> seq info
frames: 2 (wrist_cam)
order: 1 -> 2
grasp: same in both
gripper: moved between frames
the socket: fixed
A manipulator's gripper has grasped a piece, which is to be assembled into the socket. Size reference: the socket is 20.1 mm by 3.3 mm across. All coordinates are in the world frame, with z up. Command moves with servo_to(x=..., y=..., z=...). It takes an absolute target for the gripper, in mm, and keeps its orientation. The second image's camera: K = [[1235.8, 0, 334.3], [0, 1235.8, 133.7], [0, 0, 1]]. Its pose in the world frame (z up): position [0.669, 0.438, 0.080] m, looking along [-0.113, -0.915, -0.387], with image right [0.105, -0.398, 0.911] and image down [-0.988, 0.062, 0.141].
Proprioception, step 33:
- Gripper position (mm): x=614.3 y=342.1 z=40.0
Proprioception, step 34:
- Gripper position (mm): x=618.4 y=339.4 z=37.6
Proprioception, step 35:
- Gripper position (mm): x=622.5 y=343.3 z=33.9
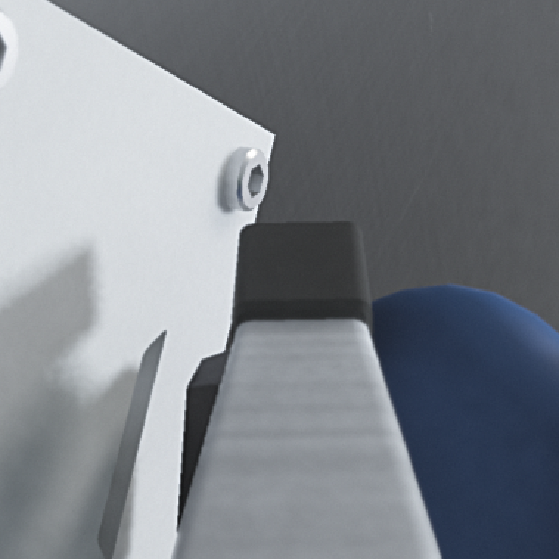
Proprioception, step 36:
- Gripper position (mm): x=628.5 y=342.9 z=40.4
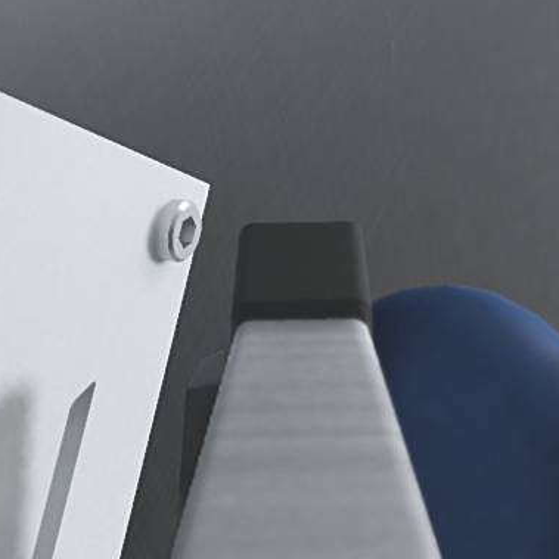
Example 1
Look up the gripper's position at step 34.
x=618.4 y=339.4 z=37.6

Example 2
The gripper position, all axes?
x=628.5 y=342.9 z=40.4

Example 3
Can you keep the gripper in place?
servo_to(x=628.5, y=342.9, z=40.4)
